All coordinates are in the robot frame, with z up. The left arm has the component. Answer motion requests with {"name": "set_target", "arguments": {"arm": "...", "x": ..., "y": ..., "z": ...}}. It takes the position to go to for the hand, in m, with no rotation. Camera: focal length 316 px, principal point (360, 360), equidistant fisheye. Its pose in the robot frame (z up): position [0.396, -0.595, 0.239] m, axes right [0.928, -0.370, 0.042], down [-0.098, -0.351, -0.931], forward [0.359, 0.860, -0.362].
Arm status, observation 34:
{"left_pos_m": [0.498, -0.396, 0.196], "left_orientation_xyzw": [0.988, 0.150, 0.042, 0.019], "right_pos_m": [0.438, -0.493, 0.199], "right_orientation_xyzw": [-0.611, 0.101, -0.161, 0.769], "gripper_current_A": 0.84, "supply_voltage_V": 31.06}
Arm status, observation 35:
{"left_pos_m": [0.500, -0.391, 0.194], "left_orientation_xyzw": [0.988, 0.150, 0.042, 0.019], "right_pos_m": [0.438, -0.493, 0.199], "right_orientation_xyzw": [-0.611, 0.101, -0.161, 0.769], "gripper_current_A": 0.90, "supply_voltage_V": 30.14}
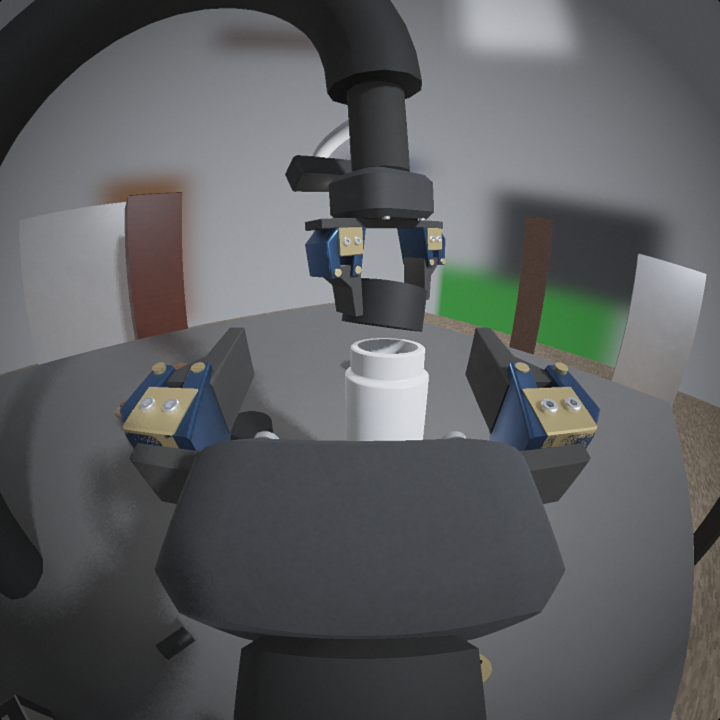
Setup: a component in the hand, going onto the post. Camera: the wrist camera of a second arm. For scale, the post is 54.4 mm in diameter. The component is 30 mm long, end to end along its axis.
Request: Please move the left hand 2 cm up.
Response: {"name": "set_target", "arguments": {"arm": "left", "x": 0.500, "y": -0.391, "z": 0.214}}
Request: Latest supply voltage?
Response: 30.14 V
